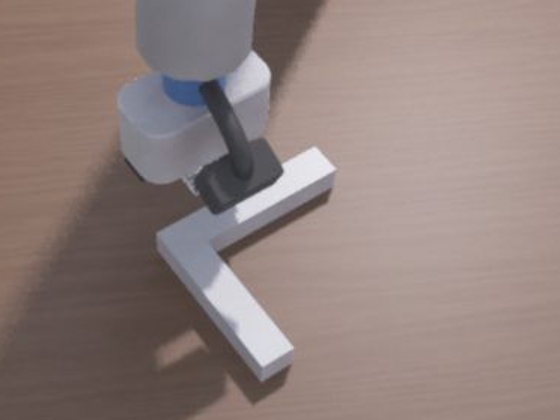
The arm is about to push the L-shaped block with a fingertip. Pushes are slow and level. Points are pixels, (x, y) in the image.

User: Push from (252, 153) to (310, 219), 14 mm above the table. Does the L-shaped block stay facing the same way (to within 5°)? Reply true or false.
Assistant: false
